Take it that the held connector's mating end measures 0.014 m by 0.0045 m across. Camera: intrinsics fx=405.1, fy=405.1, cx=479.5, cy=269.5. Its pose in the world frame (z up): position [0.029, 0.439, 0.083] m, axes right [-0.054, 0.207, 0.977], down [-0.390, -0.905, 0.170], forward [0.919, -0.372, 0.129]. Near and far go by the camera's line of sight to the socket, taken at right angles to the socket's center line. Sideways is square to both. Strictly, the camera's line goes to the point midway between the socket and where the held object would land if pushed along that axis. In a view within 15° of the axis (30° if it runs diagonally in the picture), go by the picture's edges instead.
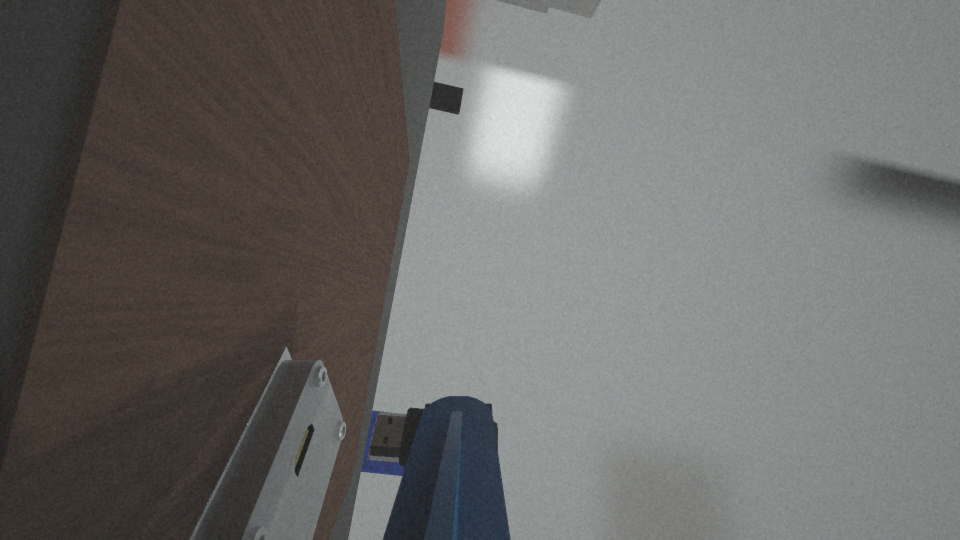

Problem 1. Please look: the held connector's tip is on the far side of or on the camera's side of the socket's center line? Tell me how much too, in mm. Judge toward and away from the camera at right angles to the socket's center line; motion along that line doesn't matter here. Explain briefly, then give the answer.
Tip at (373, 433), socket at (304, 447)
Gap along the axis ≈ 19.4 mm
Pushed straight in, it lands at (309, 433)
Its miss has a component of 3.0 px away from the camera
Scale that way ≈ 1.33 px/mm
Offset = 3.0 / 1.33 = 2.3 mm
So: far side, 2.3 mm
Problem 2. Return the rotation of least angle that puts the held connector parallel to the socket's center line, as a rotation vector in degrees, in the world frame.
[-6, 0, 0]
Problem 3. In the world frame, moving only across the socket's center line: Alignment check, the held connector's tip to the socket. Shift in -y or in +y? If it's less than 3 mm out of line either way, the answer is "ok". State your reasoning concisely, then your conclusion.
Move down in the image ≈ 3.9 mm, along [-0.72, -0.69, 0.11]
Move away from the camera ≈ -2.3 mm, along [0.70, -0.69, 0.19]
y: 3.9 × -0.69 + -2.3 × -0.69 = -1.1 mm
So: ok
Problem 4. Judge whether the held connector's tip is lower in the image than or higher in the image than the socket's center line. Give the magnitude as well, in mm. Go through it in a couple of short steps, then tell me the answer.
Tip at (373, 433), socket at (304, 447)
Gap along the axis ≈ 19.4 mm
Pushed straight in, it lands at (309, 433)
Its miss has a component of 14.4 px up in the image
Scale that way ≈ 3.72 px/mm
Offset = 14.4 / 3.72 = 3.9 mm
So: higher, 3.9 mm
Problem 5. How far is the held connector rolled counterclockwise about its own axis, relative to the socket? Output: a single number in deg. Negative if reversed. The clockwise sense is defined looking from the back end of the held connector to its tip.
1
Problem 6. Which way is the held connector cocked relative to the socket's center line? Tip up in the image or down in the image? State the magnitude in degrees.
up, 4°
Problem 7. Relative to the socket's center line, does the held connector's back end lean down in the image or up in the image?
down
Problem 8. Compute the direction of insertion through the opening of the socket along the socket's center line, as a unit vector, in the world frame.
[0.05, -0.21, -0.98]
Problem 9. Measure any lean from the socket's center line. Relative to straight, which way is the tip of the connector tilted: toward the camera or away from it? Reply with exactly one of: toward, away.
toward
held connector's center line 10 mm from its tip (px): (407, 436)
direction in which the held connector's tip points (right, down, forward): [-0.99, -0.10, -0.04]
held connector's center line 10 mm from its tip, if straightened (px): (407, 433)
